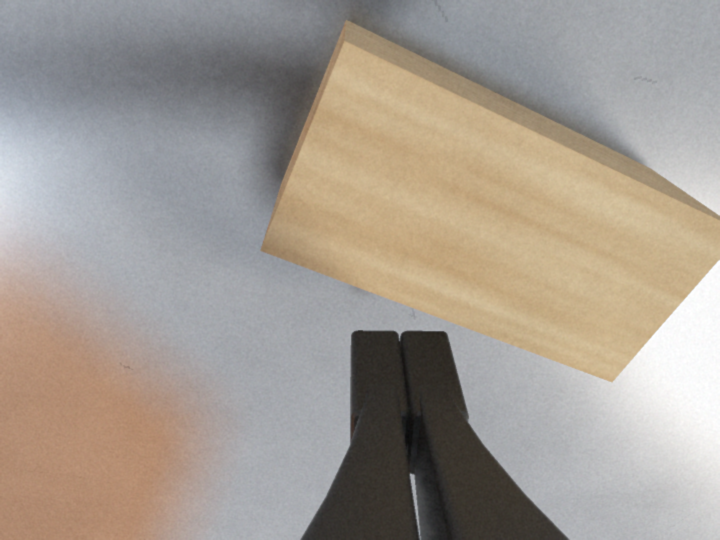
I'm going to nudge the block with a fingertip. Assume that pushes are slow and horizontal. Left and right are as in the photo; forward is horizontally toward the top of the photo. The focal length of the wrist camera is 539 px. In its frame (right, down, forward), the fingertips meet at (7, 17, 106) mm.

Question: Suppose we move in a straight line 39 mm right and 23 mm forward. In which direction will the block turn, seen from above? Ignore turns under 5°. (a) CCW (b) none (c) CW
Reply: a

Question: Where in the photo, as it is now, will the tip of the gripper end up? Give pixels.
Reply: (625, 252)

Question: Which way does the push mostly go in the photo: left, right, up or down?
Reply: right
